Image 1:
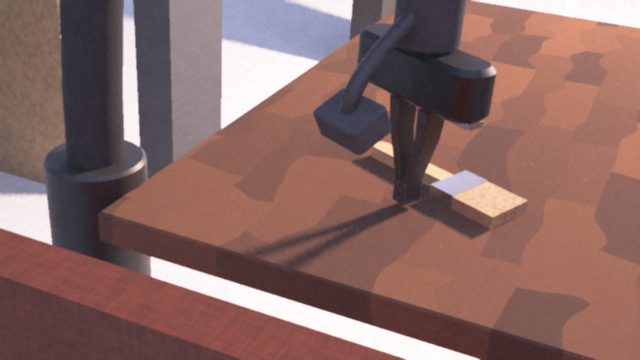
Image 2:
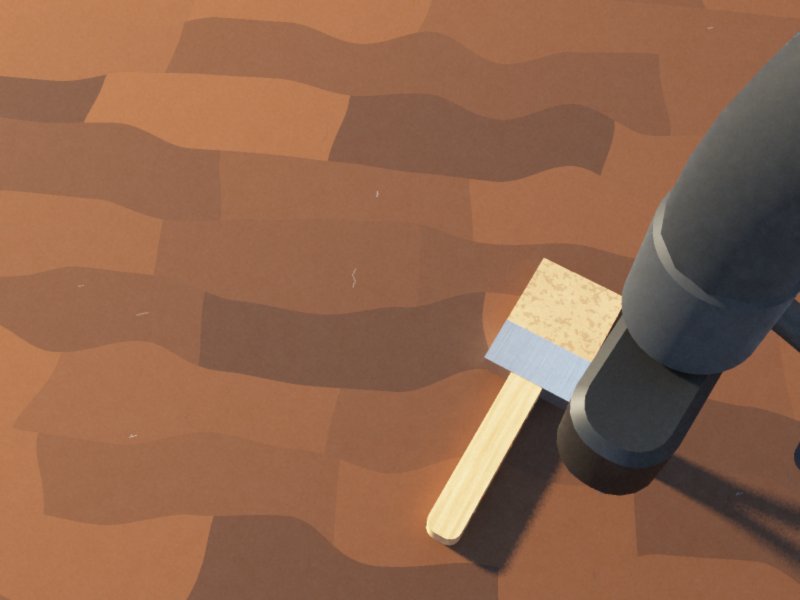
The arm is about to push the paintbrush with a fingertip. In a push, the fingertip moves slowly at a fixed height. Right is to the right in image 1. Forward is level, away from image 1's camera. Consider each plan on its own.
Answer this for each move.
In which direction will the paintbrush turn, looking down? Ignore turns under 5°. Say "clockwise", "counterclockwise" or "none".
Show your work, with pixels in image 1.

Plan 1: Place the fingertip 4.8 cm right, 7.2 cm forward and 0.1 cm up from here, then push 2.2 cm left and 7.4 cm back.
Center of mass: (451, 185)
Path: (448, 166) to (436, 201)
Looking along the push, its line passes 0.9 cm right of the center of mass.
Pushing on the right turns it counterclockwise.
Answer: counterclockwise

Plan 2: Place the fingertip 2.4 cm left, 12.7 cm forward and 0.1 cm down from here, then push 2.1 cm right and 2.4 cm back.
Center of mass: (451, 185)
Path: (371, 140) to (393, 151)
Looking along the push, its line passes 1.2 cm left of the center of mass.
The fingertip meets that side 63° from head-on, so it slides along it, and the force ends up near the center of mass.
Answer: none

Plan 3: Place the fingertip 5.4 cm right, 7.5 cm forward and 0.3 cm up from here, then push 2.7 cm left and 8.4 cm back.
Center of mass: (451, 185)
Path: (454, 162) to (437, 202)
Looking along the push, its line passes 0.5 cm right of the center of mass.
Pushing on the right turns it counterclockwise.
Answer: counterclockwise

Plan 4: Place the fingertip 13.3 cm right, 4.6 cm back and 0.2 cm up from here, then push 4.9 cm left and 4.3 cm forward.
Center of mass: (451, 185)
Path: (568, 231) to (500, 203)
Looking along the push, its line passes 0.1 cm right of the center of mass.
That leaves almost no lever to turn it.
Answer: none

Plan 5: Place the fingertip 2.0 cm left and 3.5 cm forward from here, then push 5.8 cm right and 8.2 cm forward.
Center of mass: (451, 185)
Path: (381, 180) to (432, 146)
Looking along the push, its line passes 5.6 cm left of the center of mass.
Pushing on the left turns it clockwise.
Answer: clockwise

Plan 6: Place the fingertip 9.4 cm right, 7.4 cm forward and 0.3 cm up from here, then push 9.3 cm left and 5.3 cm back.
Center of mass: (451, 185)
Path: (495, 165) to (405, 185)
Looking along the push, its line passes 1.4 cm right of the center of mass.
Pushing on the right turns it counterclockwise.
Answer: counterclockwise

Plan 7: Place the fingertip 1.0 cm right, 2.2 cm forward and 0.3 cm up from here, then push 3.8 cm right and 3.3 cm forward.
Center of mass: (451, 185)
Path: (414, 185) to (450, 171)
Looking along the push, its line passes 1.7 cm left of the center of mass.
Pushing on the left turns it clockwise.
Answer: clockwise

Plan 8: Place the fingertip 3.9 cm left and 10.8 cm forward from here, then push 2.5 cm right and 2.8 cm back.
Center of mass: (451, 185)
Path: (358, 145) to (384, 159)
Looking along the push, its line passes 1.1 cm right of the center of mass.
The fingertip meets that side 46° from head-on, so it slides along it, and the force ends up near the center of mass.
Answer: none
